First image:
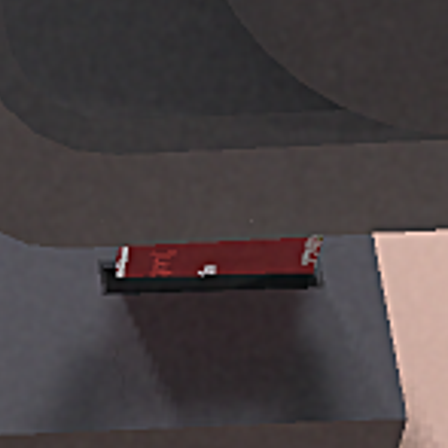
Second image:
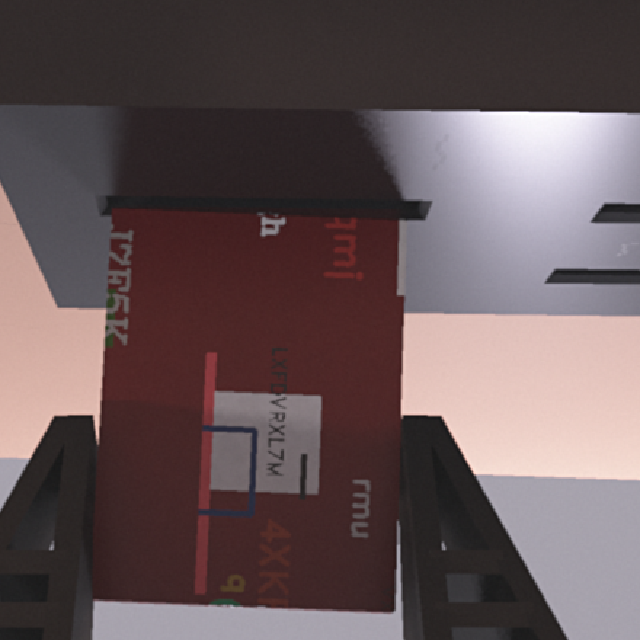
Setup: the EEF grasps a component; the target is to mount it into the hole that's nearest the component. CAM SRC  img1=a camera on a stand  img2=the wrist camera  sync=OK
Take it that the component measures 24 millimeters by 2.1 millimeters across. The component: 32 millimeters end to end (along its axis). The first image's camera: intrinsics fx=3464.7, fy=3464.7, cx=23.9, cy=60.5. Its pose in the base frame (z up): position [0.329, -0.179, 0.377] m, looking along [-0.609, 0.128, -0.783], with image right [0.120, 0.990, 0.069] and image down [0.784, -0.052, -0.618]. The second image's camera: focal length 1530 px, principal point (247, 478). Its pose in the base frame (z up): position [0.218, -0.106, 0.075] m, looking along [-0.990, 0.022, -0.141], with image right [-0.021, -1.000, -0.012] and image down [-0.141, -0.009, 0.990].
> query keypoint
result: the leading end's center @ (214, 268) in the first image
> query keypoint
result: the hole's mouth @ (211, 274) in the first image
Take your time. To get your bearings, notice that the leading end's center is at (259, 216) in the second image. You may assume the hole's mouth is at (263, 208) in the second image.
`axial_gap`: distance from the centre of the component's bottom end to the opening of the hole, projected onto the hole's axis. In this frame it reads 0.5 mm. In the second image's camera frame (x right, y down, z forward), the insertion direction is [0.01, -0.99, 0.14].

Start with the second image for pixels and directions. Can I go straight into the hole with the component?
Yes. It's lined up and straight, so push it straight in.
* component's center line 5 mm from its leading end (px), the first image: (220, 244)
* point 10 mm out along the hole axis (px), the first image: (221, 226)
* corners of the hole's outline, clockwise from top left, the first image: (104, 265), (314, 257), (318, 283), (107, 291)
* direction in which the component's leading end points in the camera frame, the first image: [-0.10, 0.62, 0.78]
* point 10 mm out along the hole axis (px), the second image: (262, 327)
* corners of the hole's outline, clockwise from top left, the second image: (103, 198), (423, 203), (417, 217), (107, 213)
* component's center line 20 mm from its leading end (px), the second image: (248, 457)
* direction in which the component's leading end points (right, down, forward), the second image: [0.04, -0.99, 0.14]
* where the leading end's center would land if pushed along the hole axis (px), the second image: (259, 210)
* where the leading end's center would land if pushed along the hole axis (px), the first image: (213, 271)
